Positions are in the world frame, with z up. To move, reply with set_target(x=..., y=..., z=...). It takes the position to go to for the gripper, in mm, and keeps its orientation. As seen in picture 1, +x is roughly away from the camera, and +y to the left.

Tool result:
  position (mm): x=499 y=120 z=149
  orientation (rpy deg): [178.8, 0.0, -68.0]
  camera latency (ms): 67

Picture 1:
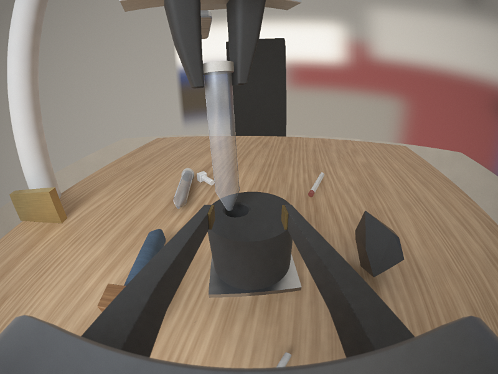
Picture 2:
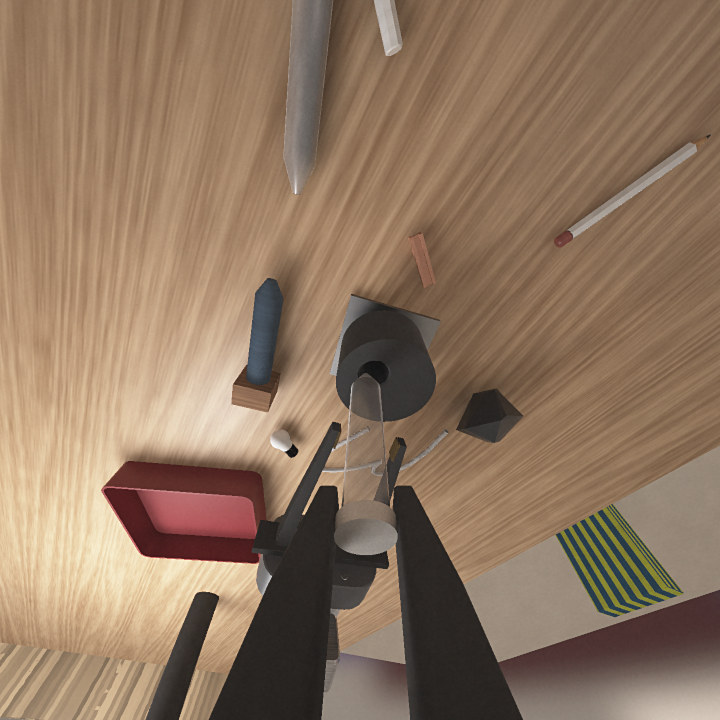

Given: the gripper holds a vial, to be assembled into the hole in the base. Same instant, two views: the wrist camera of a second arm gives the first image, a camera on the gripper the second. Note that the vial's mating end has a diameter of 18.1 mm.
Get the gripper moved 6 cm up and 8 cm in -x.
set_target(x=419, y=120, z=209)
